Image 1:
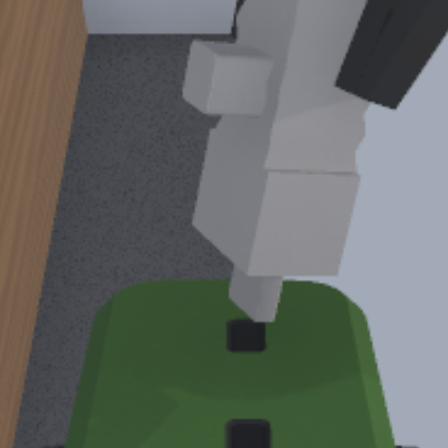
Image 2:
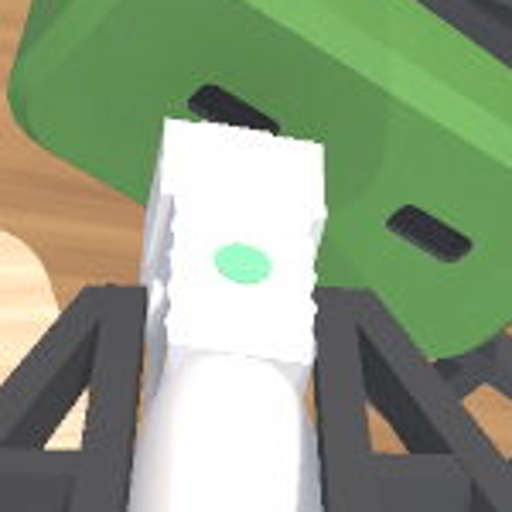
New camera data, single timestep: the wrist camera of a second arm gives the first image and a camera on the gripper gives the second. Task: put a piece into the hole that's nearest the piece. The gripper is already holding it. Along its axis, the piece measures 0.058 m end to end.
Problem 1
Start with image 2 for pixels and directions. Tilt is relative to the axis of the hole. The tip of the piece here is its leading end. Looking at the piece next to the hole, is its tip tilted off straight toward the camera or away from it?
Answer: Its tip is tilted off away from the camera.

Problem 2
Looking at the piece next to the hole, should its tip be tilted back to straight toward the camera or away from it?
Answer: Its tip should be tilted back toward the camera.

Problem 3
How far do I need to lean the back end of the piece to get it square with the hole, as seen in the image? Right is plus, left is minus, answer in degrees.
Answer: -4.2°

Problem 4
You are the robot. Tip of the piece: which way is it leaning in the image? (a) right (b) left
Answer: b

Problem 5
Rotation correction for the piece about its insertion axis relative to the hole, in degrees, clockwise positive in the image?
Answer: +25.4

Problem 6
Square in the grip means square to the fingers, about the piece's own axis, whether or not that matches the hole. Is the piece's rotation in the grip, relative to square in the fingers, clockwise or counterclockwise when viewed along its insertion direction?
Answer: Clockwise
